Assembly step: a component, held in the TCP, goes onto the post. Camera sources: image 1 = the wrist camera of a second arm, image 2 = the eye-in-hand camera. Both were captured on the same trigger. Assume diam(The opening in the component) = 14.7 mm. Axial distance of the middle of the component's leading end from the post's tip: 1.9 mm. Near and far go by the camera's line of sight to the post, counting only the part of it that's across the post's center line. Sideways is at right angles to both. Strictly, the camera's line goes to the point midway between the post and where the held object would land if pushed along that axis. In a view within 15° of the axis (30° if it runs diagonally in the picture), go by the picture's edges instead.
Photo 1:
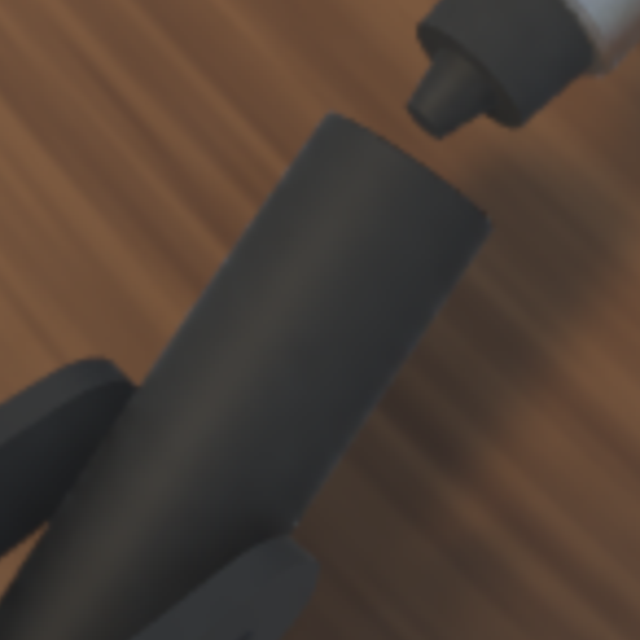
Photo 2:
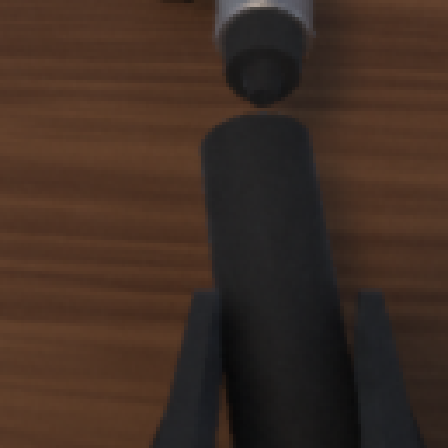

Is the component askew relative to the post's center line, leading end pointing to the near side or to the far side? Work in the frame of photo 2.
Near side
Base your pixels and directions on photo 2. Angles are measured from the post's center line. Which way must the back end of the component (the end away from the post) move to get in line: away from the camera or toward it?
Toward it
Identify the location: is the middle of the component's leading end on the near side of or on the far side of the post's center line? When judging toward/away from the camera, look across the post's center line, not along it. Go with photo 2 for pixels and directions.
Far side
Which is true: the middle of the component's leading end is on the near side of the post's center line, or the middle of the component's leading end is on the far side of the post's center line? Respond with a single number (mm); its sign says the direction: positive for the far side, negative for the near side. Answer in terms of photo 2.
+8
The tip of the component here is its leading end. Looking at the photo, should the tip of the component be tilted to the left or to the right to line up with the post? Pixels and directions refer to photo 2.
To the right.
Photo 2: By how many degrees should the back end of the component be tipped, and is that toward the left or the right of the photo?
8°, toward the left.
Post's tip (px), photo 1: (423, 122)
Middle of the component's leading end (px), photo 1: (410, 169)
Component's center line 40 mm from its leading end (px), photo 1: (154, 551)
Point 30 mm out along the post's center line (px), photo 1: (163, 387)
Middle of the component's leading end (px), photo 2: (255, 145)
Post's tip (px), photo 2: (262, 99)
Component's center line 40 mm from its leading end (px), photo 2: (288, 379)
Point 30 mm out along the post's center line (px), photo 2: (257, 254)
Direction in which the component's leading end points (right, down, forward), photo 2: [-0.13, -0.81, 0.56]
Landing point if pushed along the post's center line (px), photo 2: (255, 137)
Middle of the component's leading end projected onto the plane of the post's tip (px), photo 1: (425, 154)
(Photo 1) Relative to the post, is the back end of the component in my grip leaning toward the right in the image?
Yes
